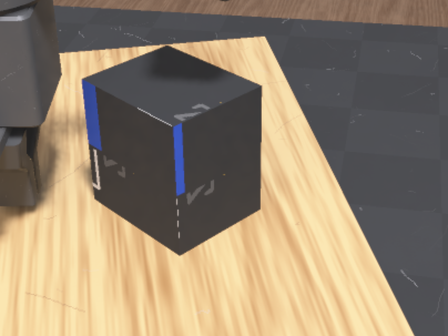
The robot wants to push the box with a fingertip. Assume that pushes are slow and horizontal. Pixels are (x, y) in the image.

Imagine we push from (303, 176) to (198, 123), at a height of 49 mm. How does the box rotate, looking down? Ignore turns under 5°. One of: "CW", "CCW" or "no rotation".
no rotation
